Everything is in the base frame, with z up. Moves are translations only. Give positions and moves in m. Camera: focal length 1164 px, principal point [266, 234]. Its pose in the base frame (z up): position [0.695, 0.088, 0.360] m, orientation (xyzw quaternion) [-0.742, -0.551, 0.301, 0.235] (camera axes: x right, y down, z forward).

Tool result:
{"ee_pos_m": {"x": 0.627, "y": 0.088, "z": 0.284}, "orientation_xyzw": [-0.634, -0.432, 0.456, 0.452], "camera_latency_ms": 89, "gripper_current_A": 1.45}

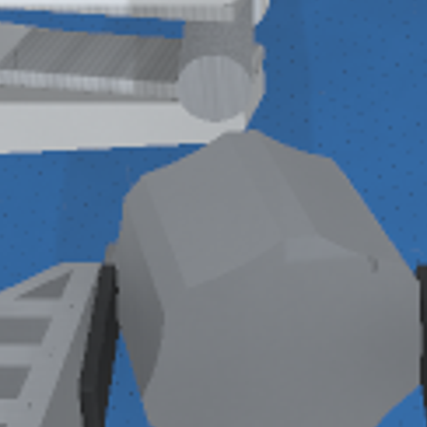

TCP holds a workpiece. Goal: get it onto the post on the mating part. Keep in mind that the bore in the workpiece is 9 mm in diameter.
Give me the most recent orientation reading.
[-0.634, -0.432, 0.456, 0.452]
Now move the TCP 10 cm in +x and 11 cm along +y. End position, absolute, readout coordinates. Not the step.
{"x": 0.727, "y": 0.198, "z": 0.284}
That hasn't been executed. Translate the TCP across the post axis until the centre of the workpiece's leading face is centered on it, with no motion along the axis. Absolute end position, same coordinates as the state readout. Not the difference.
{"x": 0.626, "y": 0.085, "z": 0.284}
